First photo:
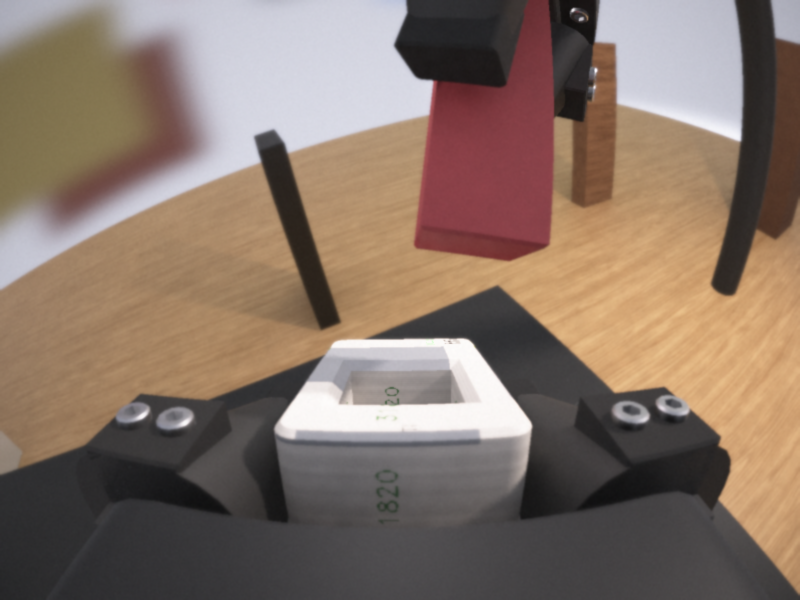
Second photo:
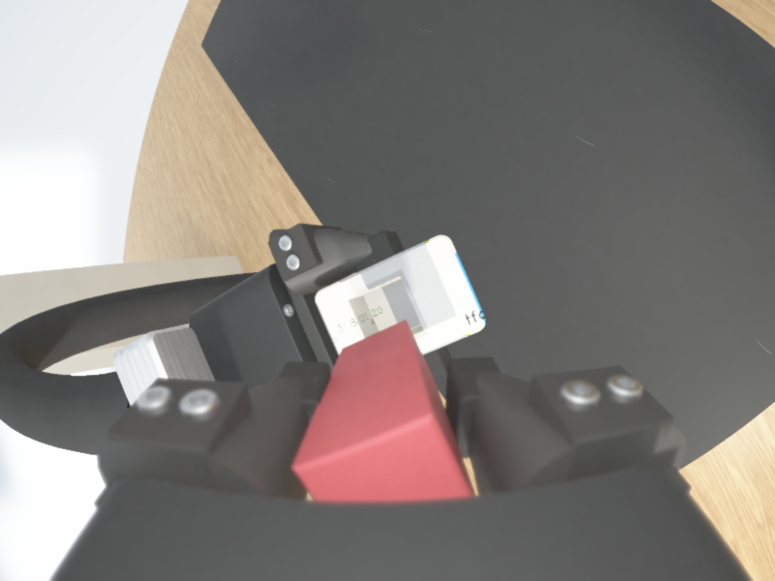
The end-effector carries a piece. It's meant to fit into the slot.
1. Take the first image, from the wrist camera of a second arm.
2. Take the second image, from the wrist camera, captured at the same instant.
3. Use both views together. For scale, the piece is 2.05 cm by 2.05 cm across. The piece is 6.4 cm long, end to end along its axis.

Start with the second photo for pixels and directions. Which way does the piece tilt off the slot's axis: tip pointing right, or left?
left
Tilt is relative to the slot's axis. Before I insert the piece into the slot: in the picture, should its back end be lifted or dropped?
Lifted
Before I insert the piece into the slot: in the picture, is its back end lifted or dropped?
Dropped
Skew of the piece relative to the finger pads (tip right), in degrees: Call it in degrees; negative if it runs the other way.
0
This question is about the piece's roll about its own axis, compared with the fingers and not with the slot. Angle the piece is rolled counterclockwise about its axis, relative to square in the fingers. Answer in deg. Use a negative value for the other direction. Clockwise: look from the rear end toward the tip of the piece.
24
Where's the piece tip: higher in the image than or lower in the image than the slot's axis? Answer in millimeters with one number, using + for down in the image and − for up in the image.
11.7
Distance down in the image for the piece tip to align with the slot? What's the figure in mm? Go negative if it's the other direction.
-11.7
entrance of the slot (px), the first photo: (401, 378)
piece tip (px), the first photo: (473, 248)
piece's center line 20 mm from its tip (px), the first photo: (482, 144)
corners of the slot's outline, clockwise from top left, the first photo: (350, 362), (451, 361), (468, 398), (334, 400)
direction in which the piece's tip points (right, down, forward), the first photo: [-0.12, 0.99, -0.01]
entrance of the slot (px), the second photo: (384, 315)
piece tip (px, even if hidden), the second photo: (388, 363)
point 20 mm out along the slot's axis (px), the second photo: (371, 322)
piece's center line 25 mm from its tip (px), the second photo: (389, 396)
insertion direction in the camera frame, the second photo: [0.18, -0.05, 0.98]
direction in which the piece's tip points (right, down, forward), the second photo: [0.00, -0.11, 0.99]
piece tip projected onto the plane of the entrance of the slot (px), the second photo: (400, 348)
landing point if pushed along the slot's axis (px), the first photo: (471, 376)
